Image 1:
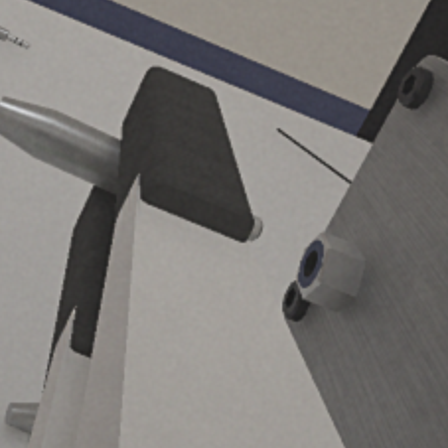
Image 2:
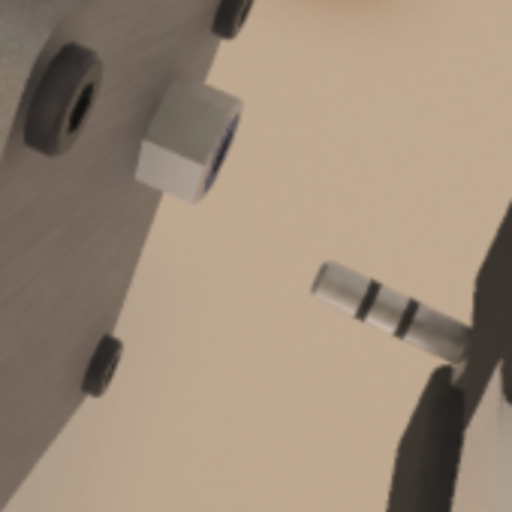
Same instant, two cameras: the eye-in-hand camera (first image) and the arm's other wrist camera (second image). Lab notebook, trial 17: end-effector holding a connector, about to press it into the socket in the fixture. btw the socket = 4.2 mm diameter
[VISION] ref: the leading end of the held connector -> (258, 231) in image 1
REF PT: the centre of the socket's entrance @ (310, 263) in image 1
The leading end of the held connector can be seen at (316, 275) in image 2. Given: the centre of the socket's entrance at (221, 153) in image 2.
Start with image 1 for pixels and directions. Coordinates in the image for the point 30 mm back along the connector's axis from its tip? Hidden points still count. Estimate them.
(59, 140)
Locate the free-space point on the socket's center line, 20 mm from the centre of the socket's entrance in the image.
(188, 213)
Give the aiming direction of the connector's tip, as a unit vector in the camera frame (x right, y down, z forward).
[0.89, 0.43, 0.13]
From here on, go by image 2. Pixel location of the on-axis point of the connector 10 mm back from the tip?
(425, 327)
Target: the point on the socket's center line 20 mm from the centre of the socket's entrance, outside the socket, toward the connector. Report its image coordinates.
(432, 244)
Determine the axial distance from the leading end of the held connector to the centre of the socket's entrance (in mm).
11.9 mm
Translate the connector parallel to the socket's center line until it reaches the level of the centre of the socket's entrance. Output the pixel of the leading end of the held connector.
(185, 219)
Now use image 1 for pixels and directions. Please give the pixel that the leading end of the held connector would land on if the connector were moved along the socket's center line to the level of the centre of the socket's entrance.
(335, 262)
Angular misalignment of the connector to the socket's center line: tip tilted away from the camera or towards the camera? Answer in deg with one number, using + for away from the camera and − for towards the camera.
1
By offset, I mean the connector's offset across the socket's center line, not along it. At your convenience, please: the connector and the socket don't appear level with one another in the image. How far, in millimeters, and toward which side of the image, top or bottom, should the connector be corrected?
Toward the bottom, 1.5 mm
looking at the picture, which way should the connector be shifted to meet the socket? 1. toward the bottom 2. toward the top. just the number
1
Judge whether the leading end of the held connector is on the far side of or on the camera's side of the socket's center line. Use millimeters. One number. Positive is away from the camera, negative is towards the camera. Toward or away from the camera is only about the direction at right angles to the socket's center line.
-7.9
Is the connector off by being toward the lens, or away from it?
Toward the lens, 7.9 mm.
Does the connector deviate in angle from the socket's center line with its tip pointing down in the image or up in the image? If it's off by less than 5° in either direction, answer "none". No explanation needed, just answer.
none
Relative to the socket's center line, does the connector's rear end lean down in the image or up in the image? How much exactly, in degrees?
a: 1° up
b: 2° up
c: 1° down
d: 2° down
b
